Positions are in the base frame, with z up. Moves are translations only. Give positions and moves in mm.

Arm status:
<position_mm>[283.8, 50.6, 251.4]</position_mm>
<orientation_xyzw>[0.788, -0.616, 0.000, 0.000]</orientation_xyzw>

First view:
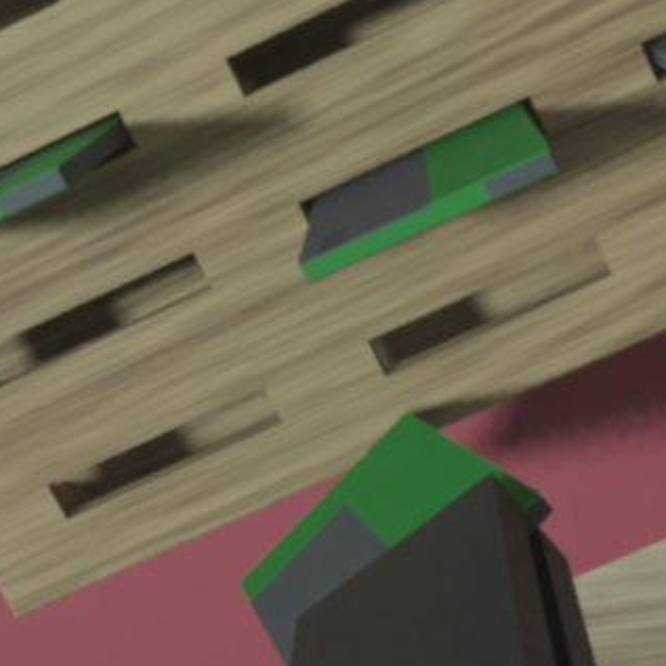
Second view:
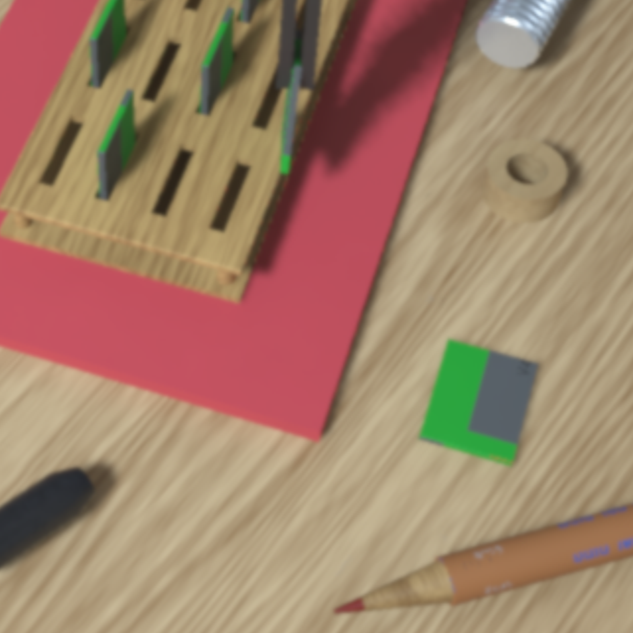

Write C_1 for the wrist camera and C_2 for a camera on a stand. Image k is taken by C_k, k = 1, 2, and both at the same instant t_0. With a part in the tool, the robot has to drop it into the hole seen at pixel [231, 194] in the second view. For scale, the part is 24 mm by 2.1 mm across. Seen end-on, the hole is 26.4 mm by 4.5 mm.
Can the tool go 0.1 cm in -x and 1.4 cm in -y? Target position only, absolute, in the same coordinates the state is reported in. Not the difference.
[282.8, 36.6, 251.4]

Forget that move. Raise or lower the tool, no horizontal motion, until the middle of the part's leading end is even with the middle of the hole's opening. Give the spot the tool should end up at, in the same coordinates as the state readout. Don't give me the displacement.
[283.8, 50.6, 246.7]
